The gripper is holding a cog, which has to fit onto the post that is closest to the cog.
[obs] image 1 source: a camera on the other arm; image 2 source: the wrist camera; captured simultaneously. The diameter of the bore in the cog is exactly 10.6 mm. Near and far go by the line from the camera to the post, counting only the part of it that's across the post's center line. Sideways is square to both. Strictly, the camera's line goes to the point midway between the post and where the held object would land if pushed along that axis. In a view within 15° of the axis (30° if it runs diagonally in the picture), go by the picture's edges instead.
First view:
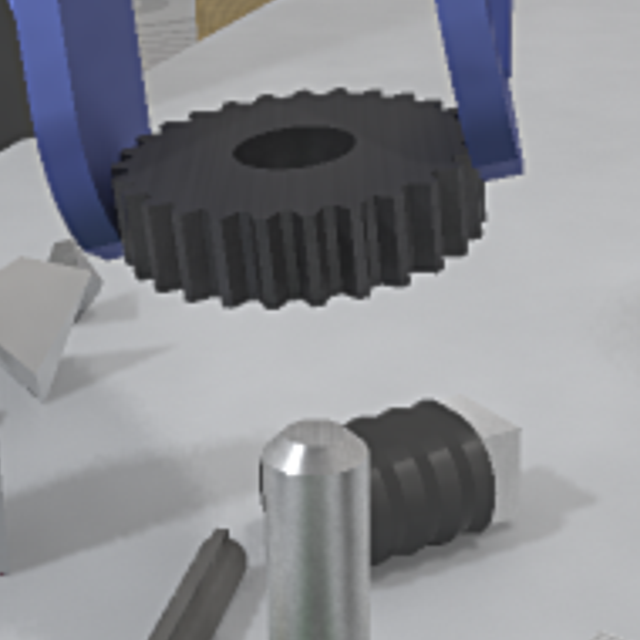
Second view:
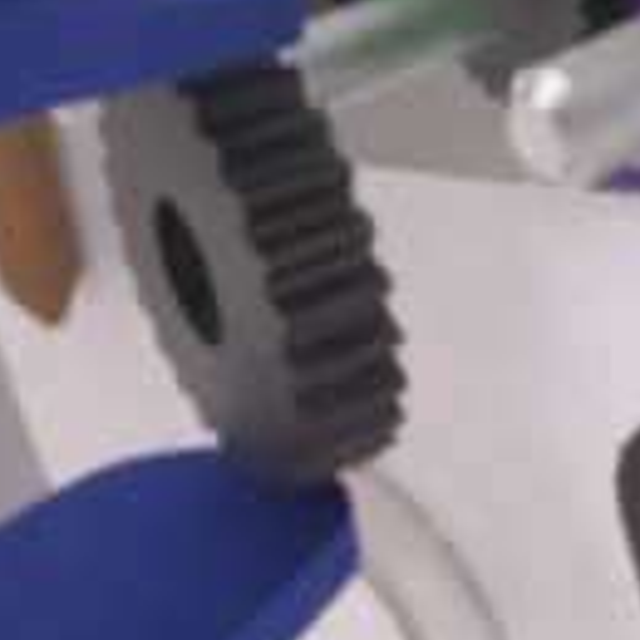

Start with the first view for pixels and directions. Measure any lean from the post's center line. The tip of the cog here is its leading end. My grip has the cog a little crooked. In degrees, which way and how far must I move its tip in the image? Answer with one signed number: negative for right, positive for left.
4.6°
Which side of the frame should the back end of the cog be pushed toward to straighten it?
Right
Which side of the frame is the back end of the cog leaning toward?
Left
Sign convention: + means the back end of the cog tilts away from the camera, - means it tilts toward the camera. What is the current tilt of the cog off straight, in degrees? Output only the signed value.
-5.3
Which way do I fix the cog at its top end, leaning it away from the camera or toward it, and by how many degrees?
Away from the camera, 5.3°
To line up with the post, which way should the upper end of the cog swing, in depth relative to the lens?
Away from the lens
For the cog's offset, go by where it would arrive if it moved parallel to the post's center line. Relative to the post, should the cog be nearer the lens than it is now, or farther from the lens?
Farther
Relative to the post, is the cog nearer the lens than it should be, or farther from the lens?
Nearer
